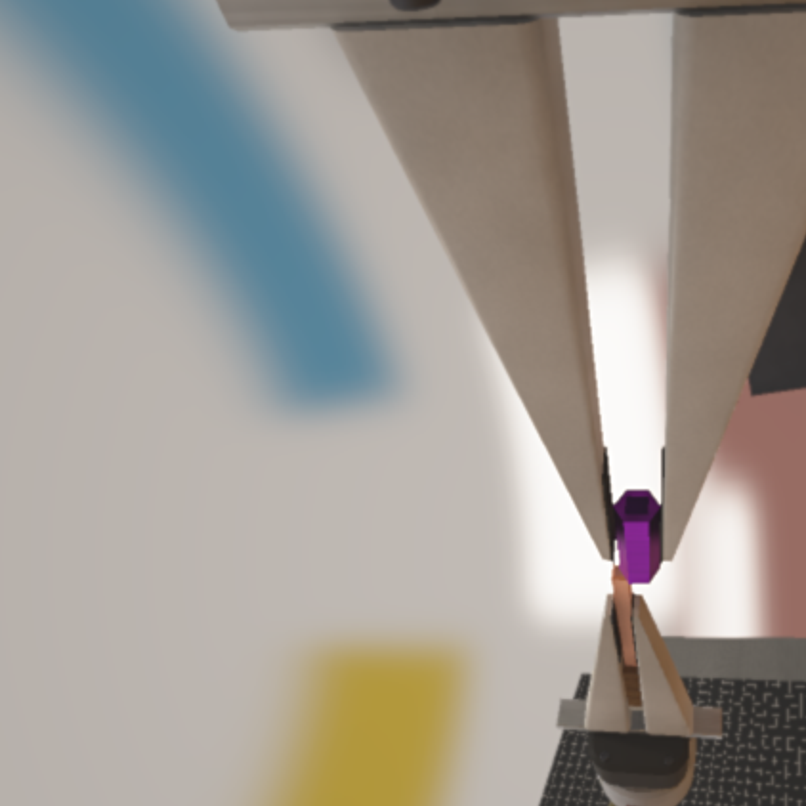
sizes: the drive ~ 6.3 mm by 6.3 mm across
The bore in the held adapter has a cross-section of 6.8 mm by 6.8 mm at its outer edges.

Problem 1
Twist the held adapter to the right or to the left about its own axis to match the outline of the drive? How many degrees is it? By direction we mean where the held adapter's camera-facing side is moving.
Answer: Left, 2 degrees
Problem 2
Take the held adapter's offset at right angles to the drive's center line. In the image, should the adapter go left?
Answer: Yes
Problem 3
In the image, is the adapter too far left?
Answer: No
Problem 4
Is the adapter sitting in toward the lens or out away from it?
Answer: in
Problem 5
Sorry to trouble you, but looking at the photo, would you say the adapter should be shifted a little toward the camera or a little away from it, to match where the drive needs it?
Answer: away
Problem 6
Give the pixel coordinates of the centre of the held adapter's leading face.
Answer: x=639, y=569
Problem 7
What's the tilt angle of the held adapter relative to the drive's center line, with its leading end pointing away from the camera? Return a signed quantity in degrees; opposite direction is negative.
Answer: +2
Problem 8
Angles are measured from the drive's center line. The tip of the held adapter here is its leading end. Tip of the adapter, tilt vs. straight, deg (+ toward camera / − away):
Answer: -2°
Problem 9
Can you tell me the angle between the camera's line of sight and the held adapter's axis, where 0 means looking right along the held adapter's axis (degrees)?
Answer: 31 degrees
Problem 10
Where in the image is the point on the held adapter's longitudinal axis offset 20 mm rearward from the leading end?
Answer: x=638, y=535
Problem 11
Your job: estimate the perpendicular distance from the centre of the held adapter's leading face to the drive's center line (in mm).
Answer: 6.9 mm
